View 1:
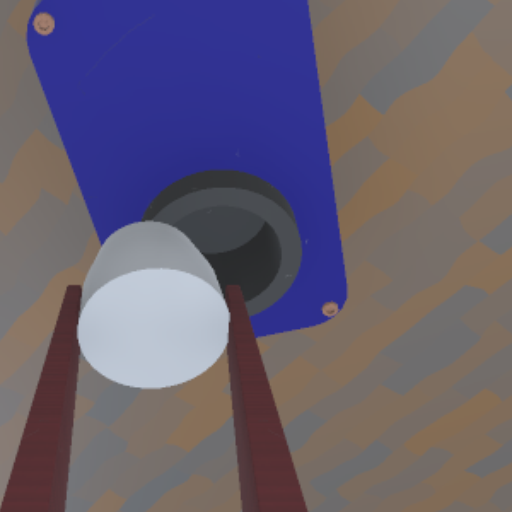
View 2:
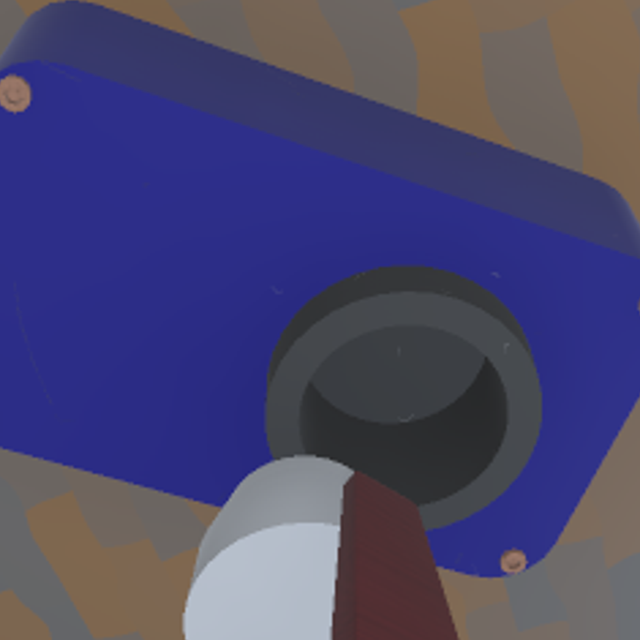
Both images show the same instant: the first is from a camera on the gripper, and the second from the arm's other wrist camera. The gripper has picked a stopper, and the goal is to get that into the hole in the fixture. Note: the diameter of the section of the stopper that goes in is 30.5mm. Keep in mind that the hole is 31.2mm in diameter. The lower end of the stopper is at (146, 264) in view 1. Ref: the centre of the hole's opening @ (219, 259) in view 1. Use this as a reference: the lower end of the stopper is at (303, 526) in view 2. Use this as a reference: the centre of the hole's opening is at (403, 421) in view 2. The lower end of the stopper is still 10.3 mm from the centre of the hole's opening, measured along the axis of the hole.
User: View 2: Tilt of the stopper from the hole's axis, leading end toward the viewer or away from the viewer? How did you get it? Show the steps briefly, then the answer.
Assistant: If it were straight, the stopper would be seen about 36° from end-on
It's seen about 32° from end-on
Its rear end leans 36 - 32 = 4° toward the viewer, so its leading end points away from the viewer
Answer: away
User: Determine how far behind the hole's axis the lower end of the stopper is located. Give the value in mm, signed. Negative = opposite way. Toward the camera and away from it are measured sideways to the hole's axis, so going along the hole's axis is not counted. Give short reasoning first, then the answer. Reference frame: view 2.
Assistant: View 2: leading end at (303, 526), hole at (403, 421)
View 1: leading end at (146, 264), hole at (219, 259)
Let g be the gap along the axis, d the offset away from view 2's camera, and s the offset to the right in view 2
s ≈ -15.6 mm
In view 2 it looks 13.5 mm out along the axis: 0.52 g + 0.85 d + 0.07 s = 13.5
In view 1 it looks -17.1 mm across the axis (right is positive): -0.87 d + 0.48 s = -17.1
Solving: g = 10.0 mm, d = 11.0 mm
Answer: +11.0
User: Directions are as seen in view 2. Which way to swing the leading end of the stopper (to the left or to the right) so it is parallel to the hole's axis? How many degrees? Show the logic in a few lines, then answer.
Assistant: Leading end at (303, 526)
20 mm back along its center line: (305, 603)
If it were straight, that would be at (303, 612)
The difference has a component of 3.6 px to the right
At about 7.35 px/mm, that's 3.6 / 7.35 = 0.5 mm
Its rear end leans asin(0.5 / 20) = 1° that way, so its leading end points to the left
Answer: right, 1°
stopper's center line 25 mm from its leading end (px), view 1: (154, 330)
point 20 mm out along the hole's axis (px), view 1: (225, 309)
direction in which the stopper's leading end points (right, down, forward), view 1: [-0.07, -0.62, 0.78]
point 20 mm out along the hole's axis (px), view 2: (411, 496)
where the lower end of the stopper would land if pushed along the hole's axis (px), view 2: (303, 487)
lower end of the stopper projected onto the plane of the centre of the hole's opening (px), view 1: (147, 240)
